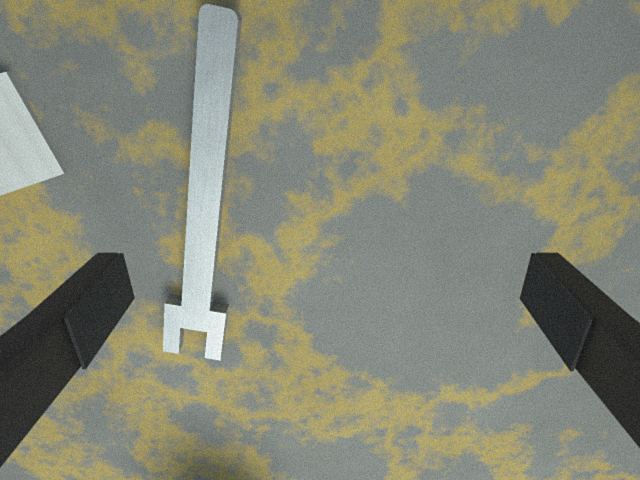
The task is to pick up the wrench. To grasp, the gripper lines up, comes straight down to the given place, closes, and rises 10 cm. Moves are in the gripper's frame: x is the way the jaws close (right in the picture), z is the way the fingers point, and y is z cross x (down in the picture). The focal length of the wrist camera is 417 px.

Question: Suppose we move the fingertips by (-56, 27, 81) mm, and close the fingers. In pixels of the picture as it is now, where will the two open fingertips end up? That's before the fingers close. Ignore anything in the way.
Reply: (95, 230) and (318, 230)

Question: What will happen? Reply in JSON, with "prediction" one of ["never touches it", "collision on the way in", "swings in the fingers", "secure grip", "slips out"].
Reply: {"prediction": "secure grip"}

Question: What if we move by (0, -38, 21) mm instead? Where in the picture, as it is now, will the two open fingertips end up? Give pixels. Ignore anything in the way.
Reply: (131, 113) and (522, 111)

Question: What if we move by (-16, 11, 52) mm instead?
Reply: (151, 226) and (421, 226)

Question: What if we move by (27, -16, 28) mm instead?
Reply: (243, 183) and (586, 182)

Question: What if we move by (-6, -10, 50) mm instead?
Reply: (166, 177) and (456, 176)
